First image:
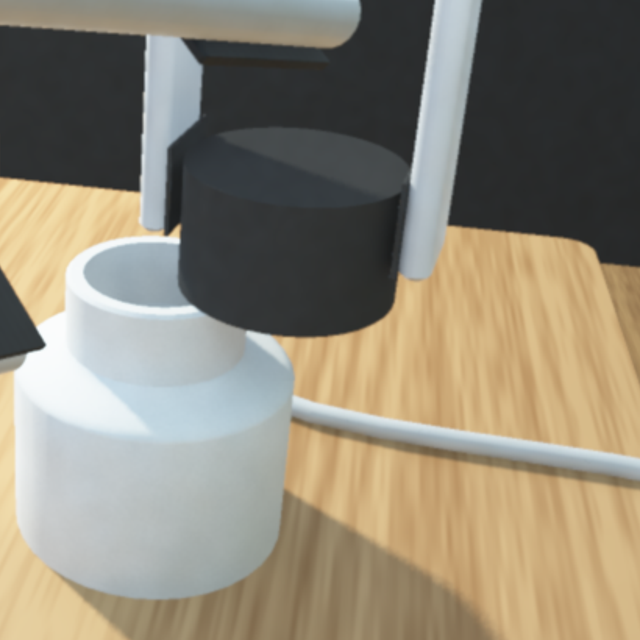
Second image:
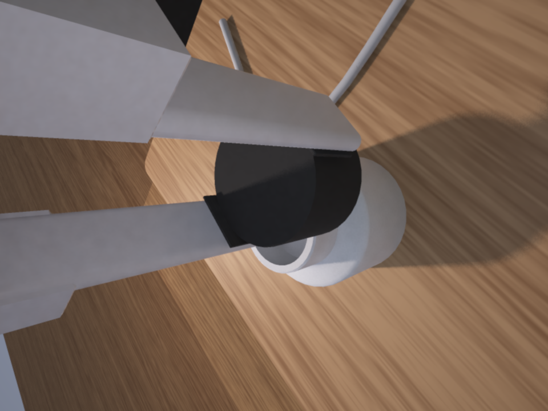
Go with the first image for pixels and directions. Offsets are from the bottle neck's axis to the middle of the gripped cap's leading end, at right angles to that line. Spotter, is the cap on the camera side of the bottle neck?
Yes
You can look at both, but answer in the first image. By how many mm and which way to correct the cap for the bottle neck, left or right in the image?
26.1 mm left
